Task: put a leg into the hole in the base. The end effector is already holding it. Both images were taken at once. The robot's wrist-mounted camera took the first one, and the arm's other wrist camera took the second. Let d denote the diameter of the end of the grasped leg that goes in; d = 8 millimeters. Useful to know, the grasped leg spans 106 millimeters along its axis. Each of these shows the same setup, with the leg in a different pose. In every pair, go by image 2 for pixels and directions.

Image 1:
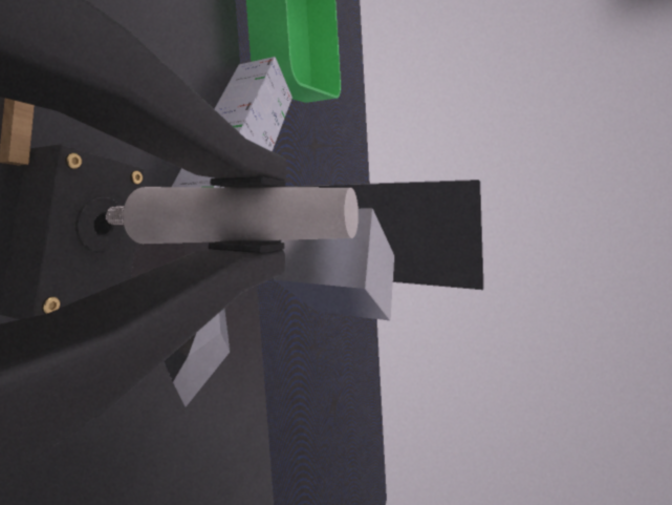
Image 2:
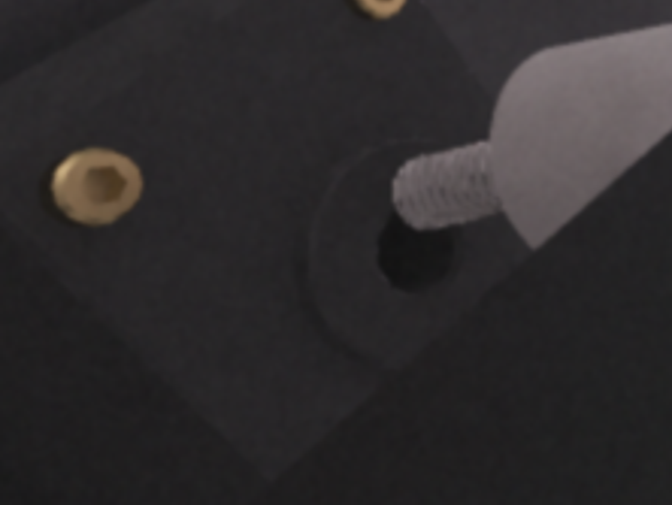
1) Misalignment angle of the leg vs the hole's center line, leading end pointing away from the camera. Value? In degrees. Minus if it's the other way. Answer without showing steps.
+1

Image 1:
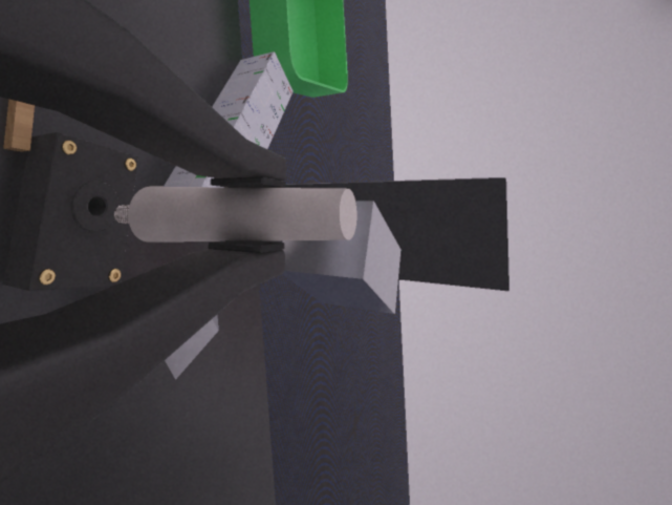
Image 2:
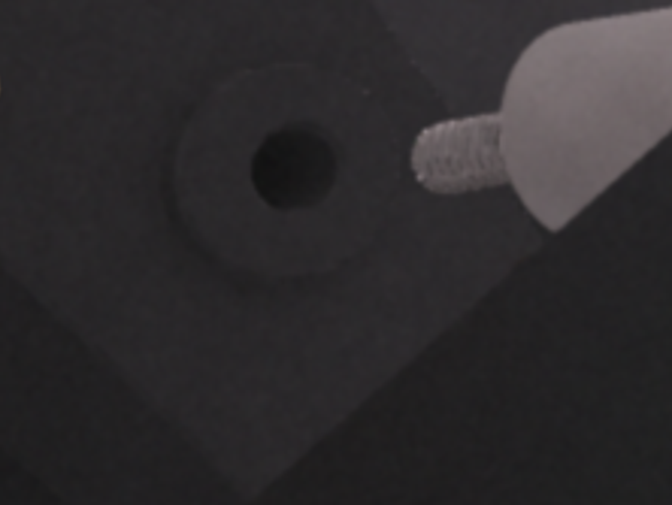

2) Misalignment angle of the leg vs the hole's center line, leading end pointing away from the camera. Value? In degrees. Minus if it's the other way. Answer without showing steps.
0

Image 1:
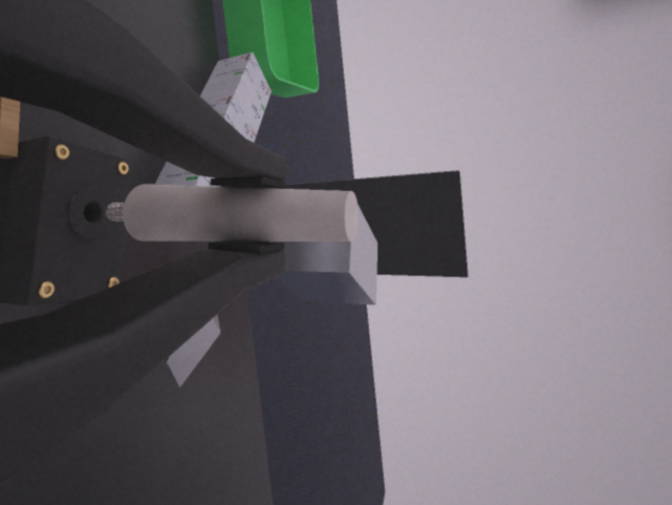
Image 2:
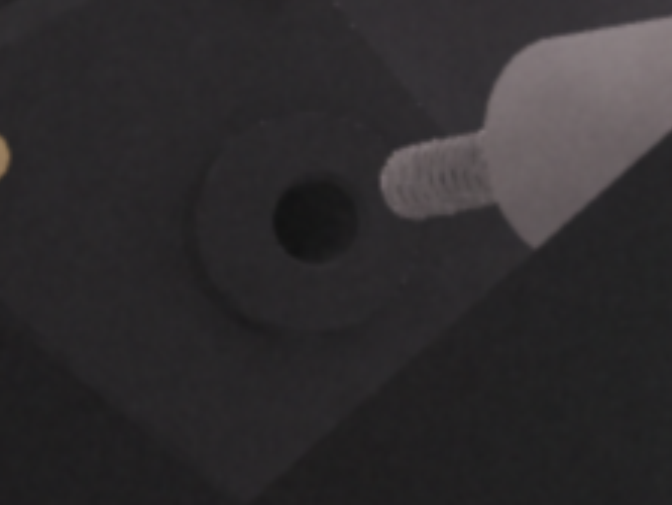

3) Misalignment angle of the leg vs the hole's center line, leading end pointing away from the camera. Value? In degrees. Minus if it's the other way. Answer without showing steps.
0

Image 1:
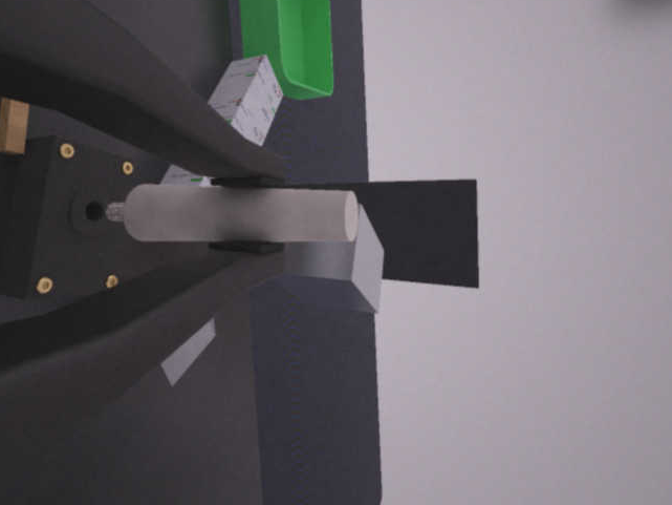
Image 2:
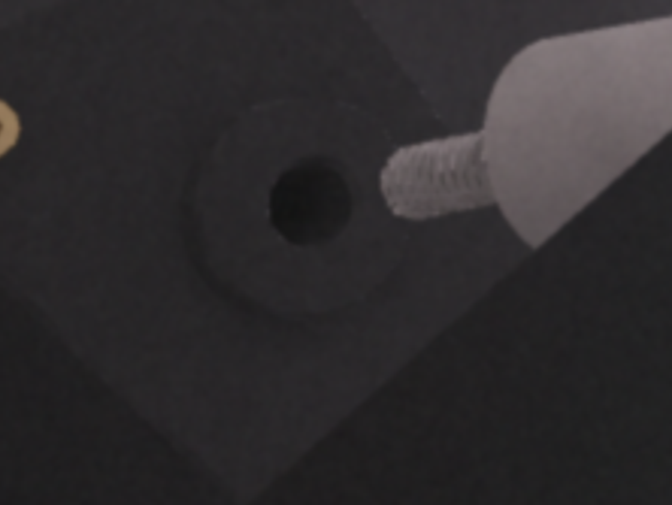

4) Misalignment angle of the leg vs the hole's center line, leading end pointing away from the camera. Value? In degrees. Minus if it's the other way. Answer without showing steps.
0

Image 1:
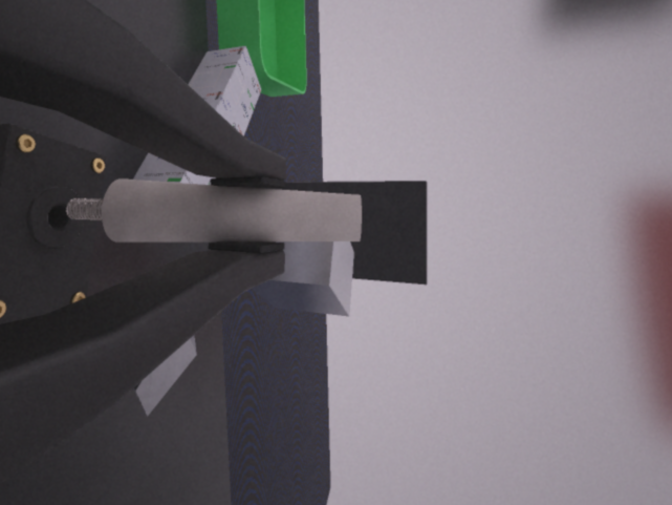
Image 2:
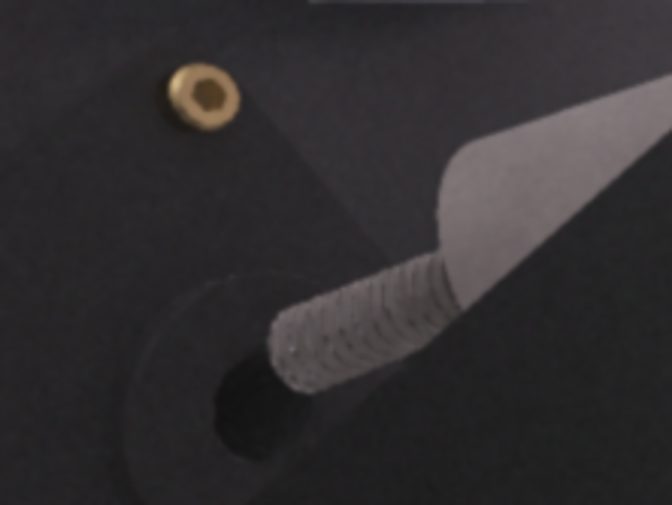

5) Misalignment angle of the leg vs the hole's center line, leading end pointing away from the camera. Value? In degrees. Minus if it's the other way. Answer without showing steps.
-9
